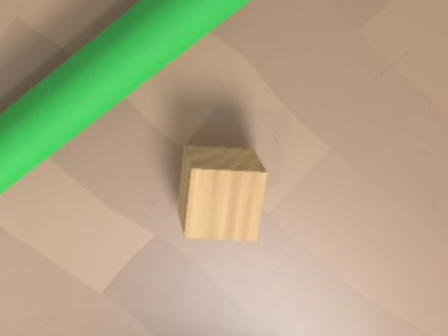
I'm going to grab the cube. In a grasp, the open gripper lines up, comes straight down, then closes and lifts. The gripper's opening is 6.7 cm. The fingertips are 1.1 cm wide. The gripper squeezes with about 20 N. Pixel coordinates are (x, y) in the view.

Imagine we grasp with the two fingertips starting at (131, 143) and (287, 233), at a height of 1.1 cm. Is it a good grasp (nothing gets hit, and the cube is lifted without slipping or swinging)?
Yes.
